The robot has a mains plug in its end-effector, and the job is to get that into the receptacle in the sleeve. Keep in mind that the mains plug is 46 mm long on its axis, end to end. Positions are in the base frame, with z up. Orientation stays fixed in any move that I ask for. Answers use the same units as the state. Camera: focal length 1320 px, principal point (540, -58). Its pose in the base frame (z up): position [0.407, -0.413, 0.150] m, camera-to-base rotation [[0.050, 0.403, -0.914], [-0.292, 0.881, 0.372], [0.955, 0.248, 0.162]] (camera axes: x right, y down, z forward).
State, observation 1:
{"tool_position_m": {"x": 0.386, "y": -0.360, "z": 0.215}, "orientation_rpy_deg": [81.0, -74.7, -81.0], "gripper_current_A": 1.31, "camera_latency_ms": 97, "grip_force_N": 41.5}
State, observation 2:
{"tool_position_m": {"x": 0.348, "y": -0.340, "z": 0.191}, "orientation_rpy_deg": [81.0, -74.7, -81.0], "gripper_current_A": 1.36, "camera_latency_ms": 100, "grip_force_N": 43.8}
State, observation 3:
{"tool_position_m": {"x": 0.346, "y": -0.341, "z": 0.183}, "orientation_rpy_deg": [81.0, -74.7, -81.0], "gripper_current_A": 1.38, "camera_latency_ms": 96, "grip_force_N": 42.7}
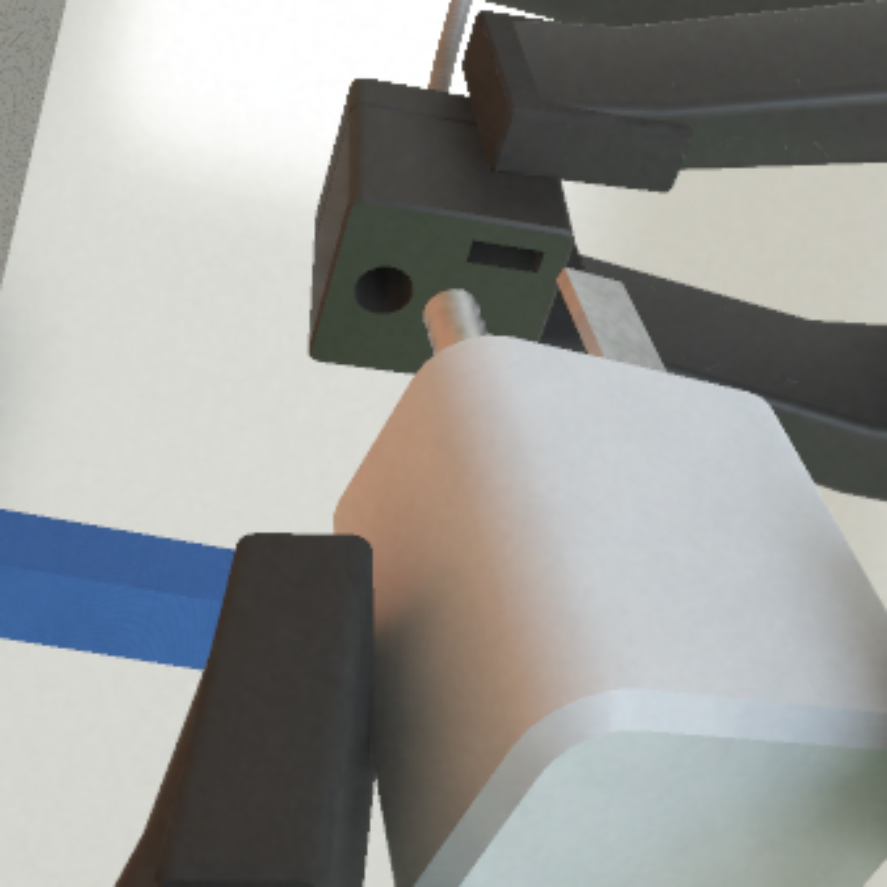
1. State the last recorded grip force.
42.7 N
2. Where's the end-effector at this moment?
{"x": 0.346, "y": -0.341, "z": 0.183}
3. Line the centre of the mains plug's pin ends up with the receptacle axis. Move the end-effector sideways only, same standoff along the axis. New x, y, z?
{"x": 0.346, "y": -0.330, "z": 0.181}
